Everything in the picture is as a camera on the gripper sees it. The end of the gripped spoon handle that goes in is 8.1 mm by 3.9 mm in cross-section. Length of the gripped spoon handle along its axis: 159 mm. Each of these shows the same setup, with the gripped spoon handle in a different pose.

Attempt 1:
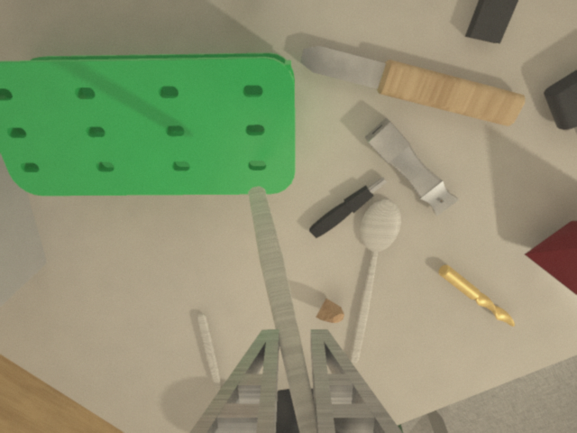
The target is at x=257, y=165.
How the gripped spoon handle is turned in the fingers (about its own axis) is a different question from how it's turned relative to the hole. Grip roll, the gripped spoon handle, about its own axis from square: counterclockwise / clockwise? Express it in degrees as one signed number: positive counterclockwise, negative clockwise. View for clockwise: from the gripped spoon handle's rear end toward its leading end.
7
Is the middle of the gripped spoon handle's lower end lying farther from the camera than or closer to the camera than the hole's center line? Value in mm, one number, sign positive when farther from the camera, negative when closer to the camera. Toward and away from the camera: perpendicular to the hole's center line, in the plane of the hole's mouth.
3.6
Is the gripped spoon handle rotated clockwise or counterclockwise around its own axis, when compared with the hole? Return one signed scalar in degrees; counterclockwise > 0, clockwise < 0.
7
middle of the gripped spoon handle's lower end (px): x=256, y=189
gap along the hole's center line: 21.6 mm

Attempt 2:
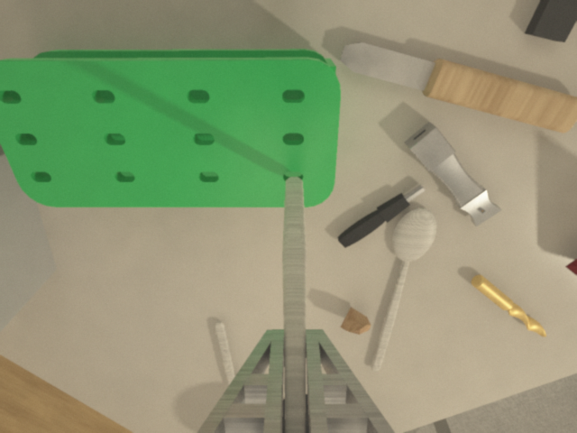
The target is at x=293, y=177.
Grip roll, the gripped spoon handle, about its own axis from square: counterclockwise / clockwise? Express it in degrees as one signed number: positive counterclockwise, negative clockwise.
-1
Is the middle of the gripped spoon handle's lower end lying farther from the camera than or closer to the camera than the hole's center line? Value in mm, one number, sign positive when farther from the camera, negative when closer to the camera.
0.4
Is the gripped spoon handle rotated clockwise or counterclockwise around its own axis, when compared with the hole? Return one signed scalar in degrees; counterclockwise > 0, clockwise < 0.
0
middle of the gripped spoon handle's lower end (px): x=294, y=179
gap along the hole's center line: 1.4 mm

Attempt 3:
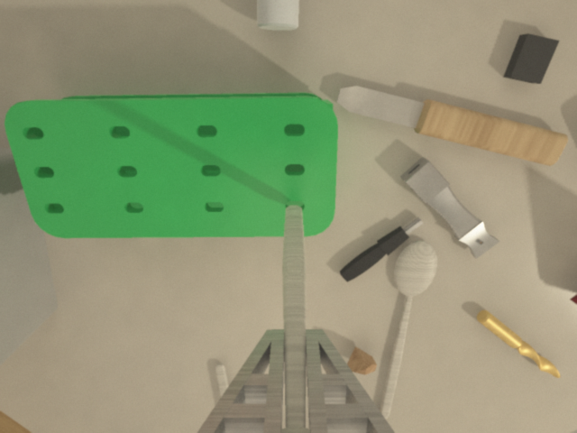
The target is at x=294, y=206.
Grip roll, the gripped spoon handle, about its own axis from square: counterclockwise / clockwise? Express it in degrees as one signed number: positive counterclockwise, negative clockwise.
0
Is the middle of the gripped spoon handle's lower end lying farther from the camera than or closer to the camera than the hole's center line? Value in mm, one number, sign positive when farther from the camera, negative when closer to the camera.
-0.2
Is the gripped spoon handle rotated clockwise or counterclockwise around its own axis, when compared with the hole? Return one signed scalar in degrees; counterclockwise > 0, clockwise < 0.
0
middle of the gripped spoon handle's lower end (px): x=293, y=207
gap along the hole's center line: 2.0 mm

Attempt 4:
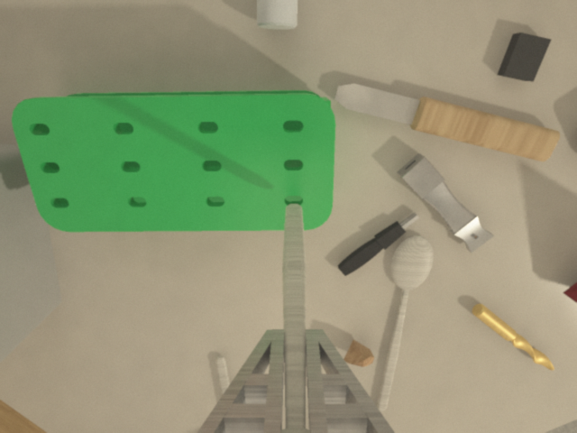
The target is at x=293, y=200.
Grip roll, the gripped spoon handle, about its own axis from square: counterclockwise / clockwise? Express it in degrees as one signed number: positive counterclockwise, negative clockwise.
0
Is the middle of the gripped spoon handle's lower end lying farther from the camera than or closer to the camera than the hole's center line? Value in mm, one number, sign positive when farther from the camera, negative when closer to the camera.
0.0
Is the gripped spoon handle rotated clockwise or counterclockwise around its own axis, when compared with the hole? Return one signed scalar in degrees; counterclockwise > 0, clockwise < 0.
0
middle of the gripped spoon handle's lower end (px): x=293, y=206
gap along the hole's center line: 7.8 mm

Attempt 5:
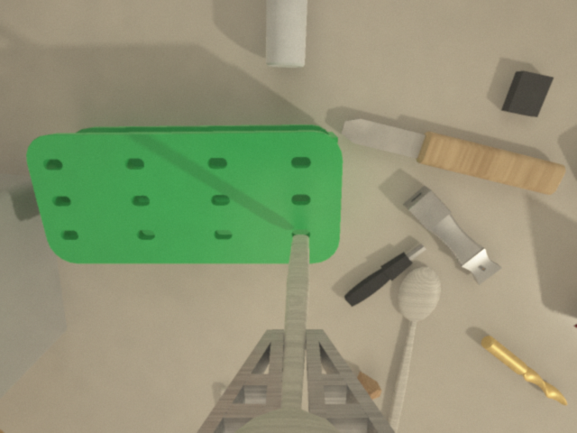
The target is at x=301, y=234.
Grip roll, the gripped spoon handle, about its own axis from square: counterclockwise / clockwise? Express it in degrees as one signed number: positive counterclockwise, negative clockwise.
0
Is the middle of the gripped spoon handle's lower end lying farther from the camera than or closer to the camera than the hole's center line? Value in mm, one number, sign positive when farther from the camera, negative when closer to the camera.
-0.2
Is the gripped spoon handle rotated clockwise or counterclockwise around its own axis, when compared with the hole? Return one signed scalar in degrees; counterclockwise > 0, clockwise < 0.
0
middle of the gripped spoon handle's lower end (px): x=300, y=236
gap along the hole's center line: 3.5 mm

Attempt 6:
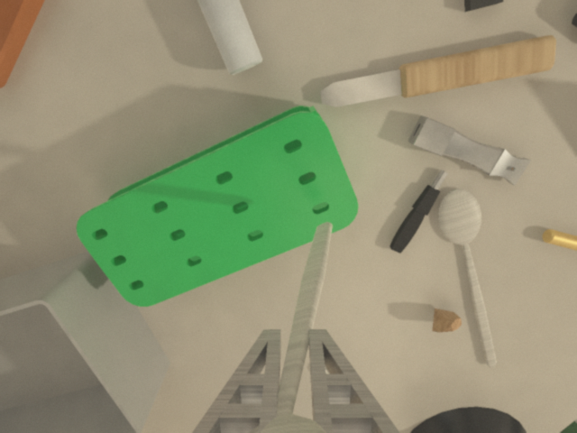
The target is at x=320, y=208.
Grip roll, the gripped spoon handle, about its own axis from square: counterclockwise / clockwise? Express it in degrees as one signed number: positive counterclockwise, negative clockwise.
24
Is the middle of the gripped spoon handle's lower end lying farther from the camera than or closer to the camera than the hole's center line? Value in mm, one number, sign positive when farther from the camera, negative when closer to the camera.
1.4
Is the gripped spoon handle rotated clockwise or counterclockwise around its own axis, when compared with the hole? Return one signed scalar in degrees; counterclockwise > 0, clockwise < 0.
0
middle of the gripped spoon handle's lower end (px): x=324, y=225
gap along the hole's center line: 20.4 mm

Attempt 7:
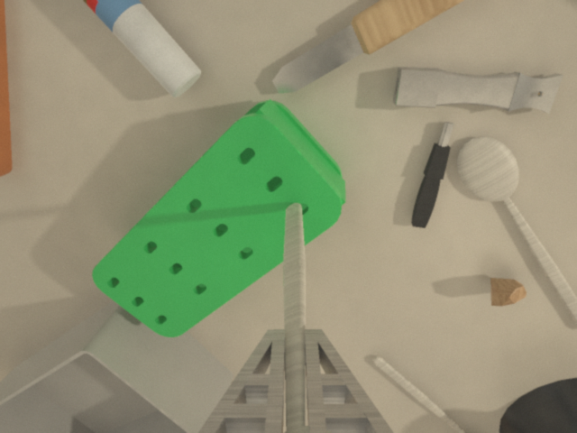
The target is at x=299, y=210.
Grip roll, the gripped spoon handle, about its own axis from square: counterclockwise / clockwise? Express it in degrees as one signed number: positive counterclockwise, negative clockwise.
26
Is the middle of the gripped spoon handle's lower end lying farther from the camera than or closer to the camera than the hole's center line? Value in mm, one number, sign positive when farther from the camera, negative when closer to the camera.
-2.0
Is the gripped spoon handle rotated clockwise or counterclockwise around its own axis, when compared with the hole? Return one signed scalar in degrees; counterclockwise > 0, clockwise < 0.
-16
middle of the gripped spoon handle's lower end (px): x=293, y=206
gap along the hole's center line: 0.5 mm

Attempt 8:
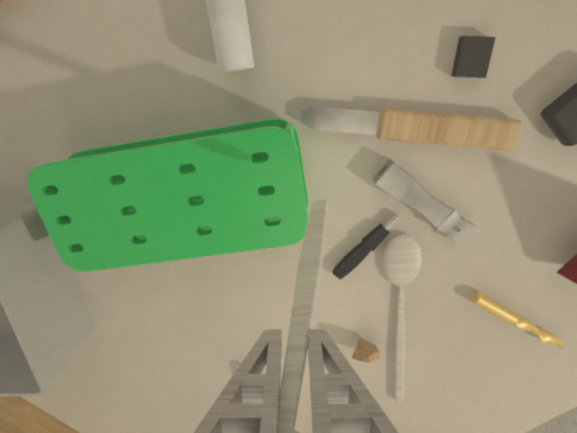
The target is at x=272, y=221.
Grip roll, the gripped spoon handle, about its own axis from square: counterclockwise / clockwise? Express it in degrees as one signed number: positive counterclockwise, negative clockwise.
14
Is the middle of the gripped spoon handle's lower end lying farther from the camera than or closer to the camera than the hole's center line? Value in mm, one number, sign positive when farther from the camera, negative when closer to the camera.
-21.9
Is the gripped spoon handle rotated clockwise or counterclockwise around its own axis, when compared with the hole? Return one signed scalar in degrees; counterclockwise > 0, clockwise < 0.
5
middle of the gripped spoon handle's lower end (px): x=319, y=201
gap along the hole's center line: 21.7 mm
